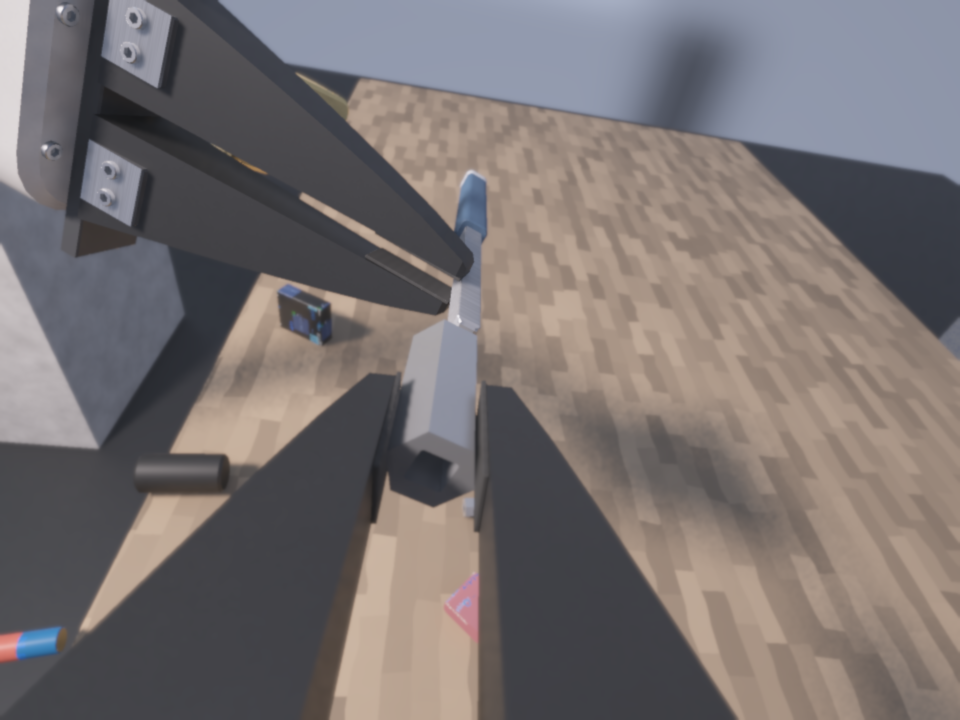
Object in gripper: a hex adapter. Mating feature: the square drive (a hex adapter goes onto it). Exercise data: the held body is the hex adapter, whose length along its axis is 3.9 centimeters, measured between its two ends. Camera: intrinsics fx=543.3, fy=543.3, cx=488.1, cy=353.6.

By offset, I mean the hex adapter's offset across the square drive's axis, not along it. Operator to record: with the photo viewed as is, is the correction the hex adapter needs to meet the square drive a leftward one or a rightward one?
Rightward
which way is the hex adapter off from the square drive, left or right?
left
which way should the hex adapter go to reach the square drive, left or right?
right
